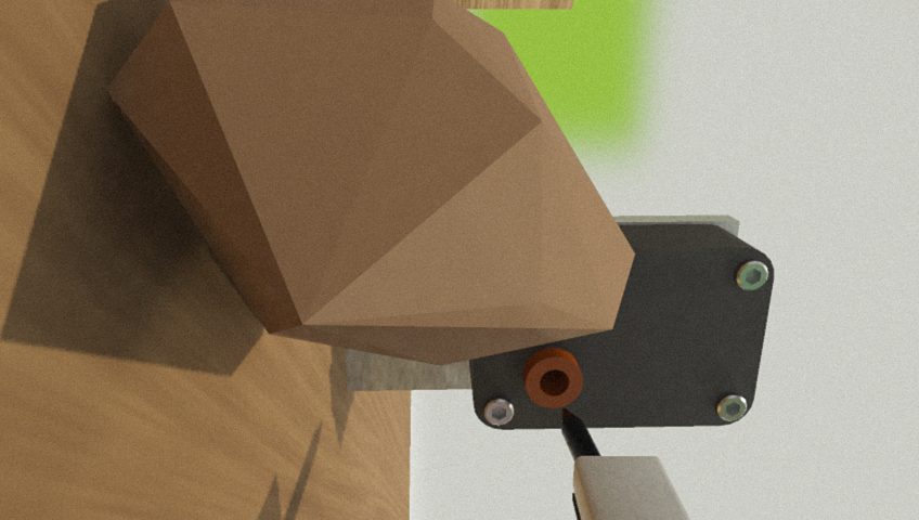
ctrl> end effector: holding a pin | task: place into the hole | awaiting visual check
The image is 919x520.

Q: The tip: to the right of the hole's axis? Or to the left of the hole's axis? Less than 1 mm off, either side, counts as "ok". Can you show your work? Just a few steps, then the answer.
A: Tip at (564, 409), hole at (554, 383)
Gap along the axis ≈ 10.0 mm
Pushed straight in, it lands at (554, 383)
Its miss has a component of 0.3 px to the right
Scale that way ≈ 4.83 px/mm
Offset = 0.3 / 4.83 = 0.1 mm
Answer: ok

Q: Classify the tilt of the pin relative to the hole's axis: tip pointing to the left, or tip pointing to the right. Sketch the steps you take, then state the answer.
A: Tip at (564, 409)
10 mm back along its center line: (578, 438)
If it were straight, that would be at (575, 440)
The difference has a component of 3.4 px to the right
At about 5.68 px/mm, that's 3.4 / 5.68 = 0.6 mm
Its rear end leans asin(0.6 / 10) = 3° that way, so its tip points to the left
Answer: left

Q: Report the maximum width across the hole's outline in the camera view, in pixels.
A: 30

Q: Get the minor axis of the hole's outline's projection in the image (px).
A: 26

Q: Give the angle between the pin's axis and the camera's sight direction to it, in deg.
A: 33

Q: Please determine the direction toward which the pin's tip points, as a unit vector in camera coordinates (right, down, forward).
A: [-0.08, -0.27, 0.96]

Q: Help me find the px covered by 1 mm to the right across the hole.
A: 4.8
